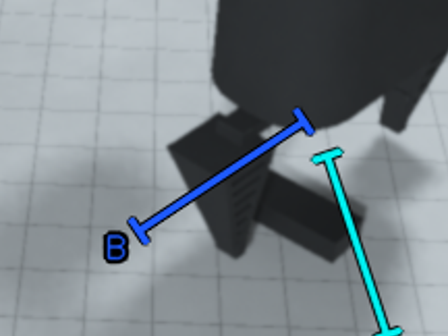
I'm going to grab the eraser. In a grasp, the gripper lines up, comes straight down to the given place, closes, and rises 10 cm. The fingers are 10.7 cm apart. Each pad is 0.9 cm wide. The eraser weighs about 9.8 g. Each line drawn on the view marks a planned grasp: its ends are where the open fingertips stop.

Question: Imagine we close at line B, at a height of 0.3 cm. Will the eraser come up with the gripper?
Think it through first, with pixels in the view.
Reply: Open fingertips: (138, 231) and (303, 121)
Way in: clear.
Between the pads: nothing. They close 0.7 cm to the side of it.
Answer: No.
